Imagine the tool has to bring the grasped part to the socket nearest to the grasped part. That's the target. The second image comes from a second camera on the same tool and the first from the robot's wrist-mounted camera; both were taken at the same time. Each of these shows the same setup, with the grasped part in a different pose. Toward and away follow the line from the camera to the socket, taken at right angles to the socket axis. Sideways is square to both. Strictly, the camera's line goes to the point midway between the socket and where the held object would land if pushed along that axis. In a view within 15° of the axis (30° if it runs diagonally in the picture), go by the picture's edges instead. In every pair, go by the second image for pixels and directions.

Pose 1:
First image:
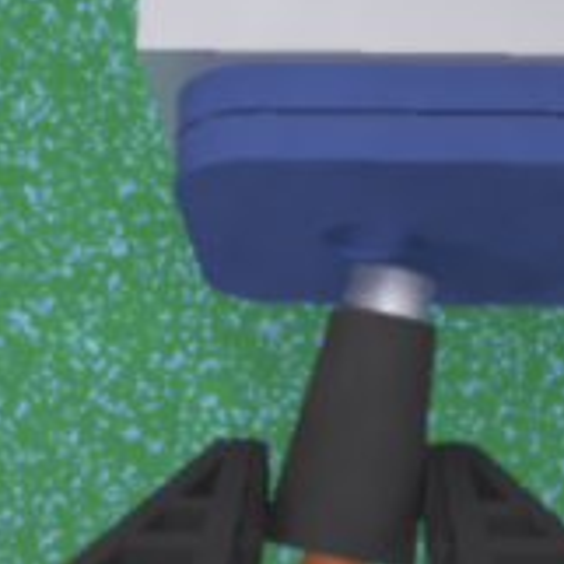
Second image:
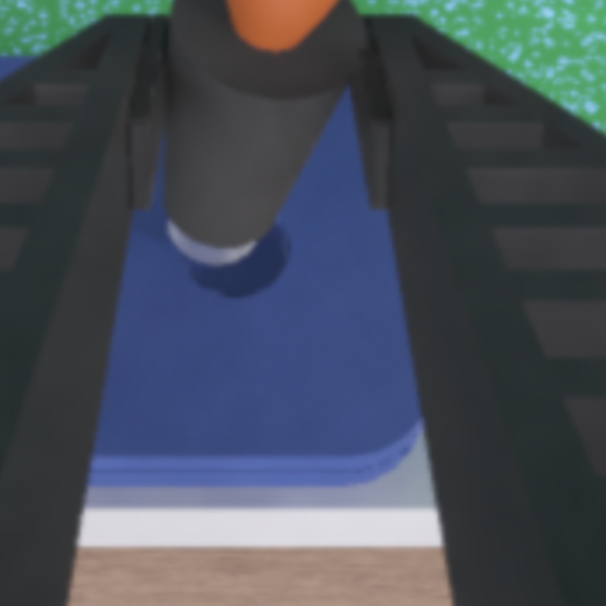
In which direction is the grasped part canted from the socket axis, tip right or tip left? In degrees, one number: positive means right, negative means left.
-11
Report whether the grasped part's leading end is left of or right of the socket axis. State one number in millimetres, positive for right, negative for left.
-2.7
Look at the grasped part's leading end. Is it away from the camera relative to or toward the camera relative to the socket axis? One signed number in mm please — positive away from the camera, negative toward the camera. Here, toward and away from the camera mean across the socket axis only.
0.5
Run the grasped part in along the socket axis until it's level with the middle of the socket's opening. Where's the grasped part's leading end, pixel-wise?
(213, 243)

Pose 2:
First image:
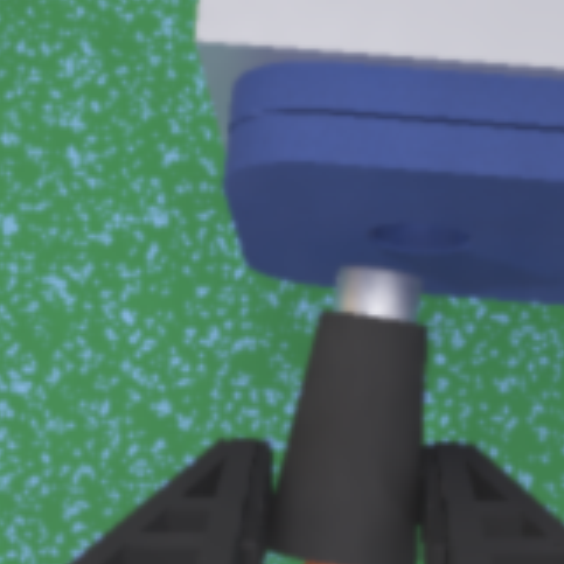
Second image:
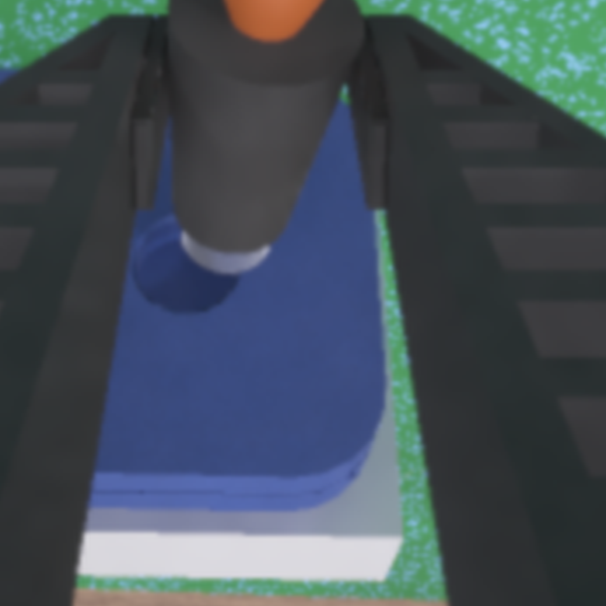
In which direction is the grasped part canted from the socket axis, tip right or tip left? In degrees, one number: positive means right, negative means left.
-4
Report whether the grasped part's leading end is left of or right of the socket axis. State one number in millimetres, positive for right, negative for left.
4.5
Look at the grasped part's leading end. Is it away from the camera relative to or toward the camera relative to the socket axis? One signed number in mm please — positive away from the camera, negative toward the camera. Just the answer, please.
1.3
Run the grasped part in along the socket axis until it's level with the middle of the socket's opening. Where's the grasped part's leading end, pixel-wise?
(223, 255)

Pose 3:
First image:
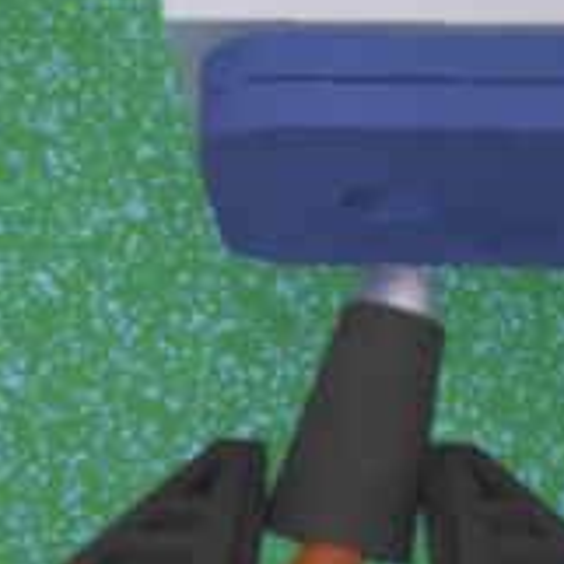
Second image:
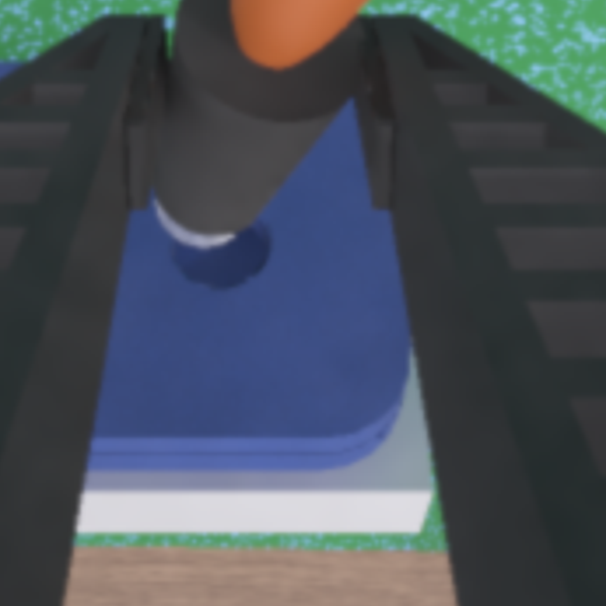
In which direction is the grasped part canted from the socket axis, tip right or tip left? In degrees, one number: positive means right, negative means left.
-14
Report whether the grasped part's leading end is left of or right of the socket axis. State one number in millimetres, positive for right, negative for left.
-2.4
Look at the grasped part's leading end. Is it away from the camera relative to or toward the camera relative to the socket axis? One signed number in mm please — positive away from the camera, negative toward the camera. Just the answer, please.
-0.7
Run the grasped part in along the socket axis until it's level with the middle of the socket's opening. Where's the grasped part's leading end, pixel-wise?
(202, 246)

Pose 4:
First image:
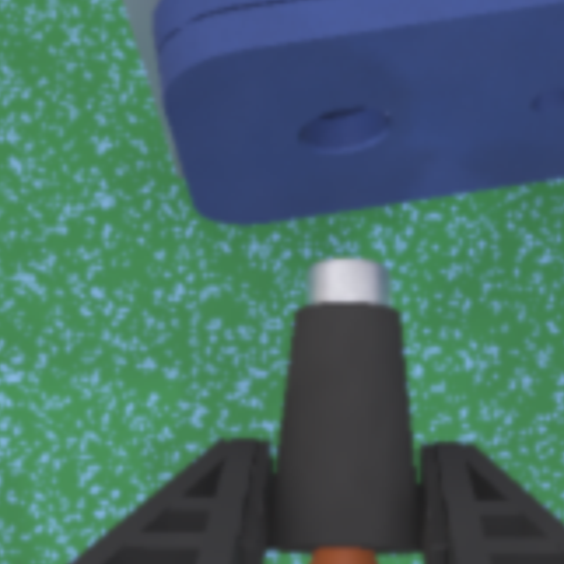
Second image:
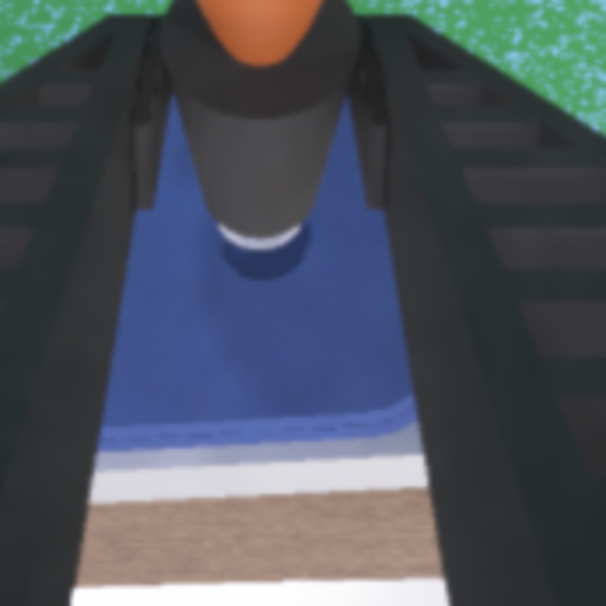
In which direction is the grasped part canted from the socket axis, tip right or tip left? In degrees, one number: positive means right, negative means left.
-11
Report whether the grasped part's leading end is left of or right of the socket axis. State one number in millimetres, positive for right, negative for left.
0.6
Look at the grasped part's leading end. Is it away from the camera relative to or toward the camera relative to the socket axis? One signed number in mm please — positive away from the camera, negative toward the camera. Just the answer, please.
-7.8
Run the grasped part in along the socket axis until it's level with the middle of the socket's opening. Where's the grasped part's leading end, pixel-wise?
(288, 281)

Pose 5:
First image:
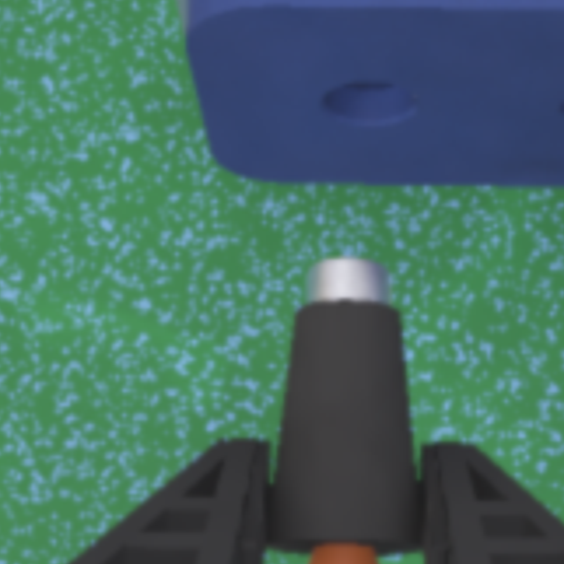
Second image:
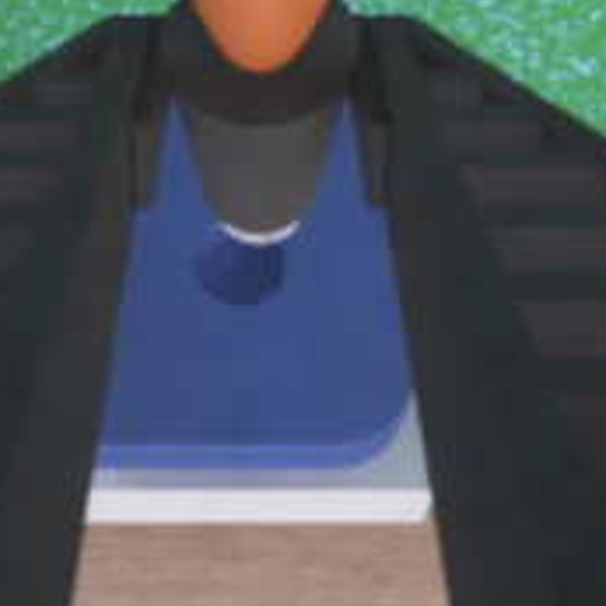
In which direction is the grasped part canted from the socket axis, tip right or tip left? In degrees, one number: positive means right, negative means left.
0
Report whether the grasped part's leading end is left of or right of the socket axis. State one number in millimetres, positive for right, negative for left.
2.5
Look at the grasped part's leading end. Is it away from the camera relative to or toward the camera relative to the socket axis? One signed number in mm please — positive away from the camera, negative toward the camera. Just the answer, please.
-4.2
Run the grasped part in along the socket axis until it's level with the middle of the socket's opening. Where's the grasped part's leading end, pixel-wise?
(259, 287)
